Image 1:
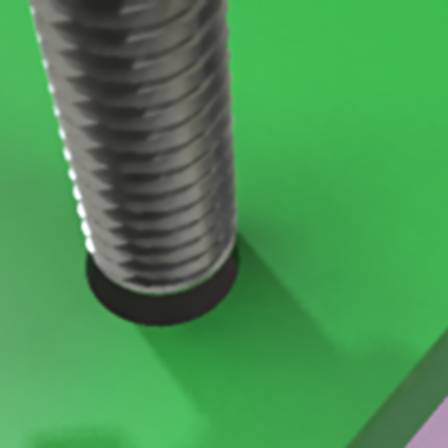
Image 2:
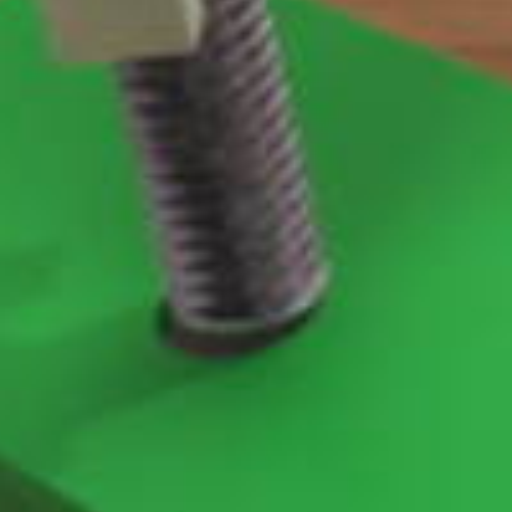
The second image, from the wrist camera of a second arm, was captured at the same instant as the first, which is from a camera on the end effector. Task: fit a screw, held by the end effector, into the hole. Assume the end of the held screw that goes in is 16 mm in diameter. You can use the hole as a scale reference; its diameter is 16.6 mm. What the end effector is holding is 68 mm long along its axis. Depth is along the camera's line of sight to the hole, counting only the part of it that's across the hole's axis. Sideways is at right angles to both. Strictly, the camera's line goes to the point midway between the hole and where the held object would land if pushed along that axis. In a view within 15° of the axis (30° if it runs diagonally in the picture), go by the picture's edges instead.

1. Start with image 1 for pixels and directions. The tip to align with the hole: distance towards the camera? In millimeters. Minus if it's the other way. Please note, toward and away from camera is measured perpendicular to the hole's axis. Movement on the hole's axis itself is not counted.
2
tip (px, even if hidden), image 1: (163, 237)
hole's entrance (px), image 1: (162, 261)
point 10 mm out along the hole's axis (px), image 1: (156, 198)
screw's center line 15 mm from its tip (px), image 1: (147, 133)
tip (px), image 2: (250, 291)
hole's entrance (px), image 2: (238, 307)
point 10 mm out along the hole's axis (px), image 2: (218, 226)
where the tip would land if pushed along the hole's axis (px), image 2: (254, 307)
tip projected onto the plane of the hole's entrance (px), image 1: (164, 249)
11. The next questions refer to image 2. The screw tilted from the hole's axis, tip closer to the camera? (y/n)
yes
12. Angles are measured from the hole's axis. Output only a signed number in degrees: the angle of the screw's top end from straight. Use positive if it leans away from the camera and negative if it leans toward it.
2
